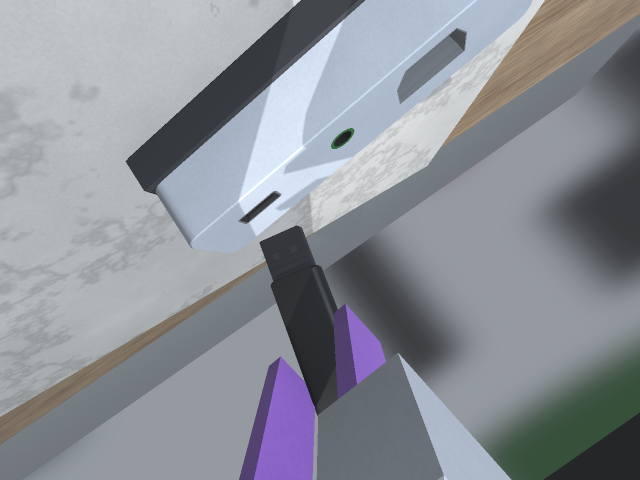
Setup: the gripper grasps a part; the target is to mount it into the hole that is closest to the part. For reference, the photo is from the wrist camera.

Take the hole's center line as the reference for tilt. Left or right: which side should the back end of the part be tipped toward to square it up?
Right
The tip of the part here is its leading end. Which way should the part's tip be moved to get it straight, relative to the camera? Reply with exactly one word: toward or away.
away
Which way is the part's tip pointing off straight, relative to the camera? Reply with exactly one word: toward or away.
toward
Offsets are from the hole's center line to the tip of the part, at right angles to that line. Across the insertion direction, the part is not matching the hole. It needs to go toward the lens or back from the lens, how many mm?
Toward the lens, 2.1 mm.
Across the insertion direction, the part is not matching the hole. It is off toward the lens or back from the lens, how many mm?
Back from the lens, 2.1 mm.
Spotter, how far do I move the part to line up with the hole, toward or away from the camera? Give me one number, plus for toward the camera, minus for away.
+2.1 mm
